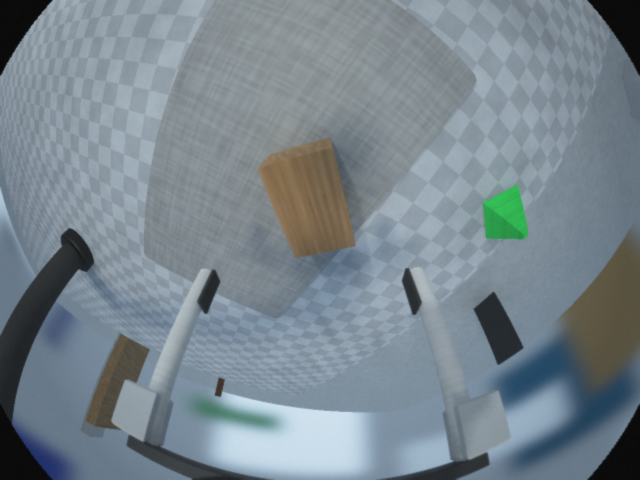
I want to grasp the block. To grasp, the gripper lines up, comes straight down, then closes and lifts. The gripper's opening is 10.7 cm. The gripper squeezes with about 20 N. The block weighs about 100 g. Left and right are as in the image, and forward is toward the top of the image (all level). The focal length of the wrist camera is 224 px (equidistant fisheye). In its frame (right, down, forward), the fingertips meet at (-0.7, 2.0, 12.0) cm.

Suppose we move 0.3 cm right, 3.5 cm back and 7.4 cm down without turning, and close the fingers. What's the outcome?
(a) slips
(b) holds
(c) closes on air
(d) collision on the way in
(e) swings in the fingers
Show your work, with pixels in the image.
Open fingertips: (259, 245) and (375, 243)
Their height above the table: 2.4 cm
Way in: clear.
The fingers overlap it by 1.4 cm from their tips.
They meet a corner or a slope.
That's too steep for friction to hold.
Answer: a
